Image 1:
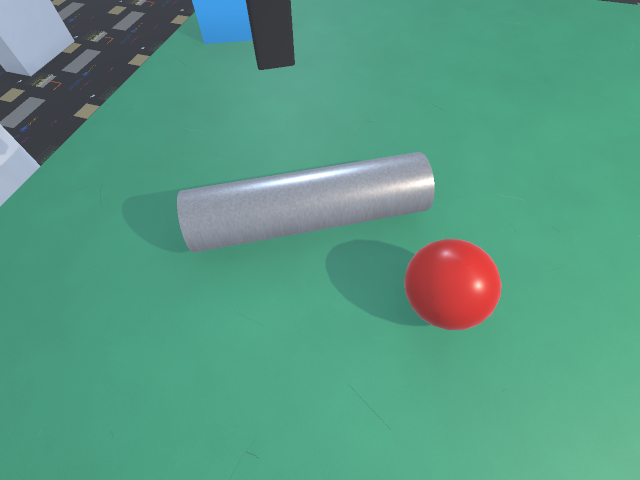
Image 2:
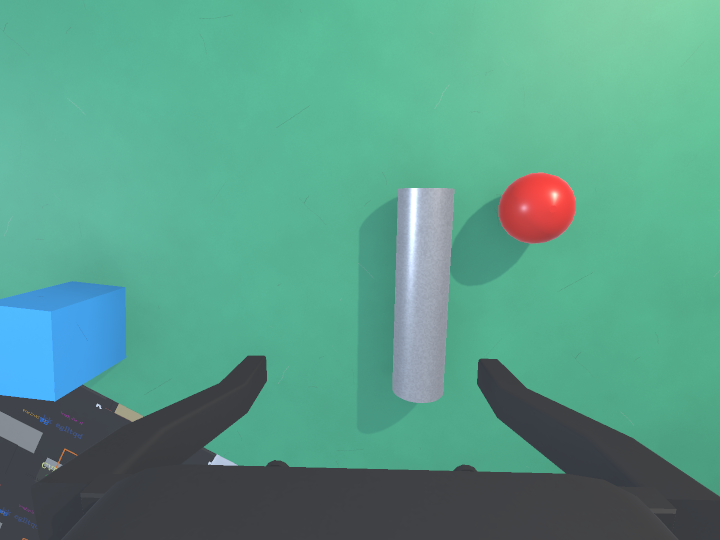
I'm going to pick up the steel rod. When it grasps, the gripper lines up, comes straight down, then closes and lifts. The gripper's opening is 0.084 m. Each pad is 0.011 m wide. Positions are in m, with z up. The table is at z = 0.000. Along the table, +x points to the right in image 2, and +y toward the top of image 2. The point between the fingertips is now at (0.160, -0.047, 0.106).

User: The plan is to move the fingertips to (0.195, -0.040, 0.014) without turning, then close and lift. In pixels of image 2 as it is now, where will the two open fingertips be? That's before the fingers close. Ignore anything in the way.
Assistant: (359, 296) and (491, 297)

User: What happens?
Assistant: It's held firmly, and lifts cleanly.
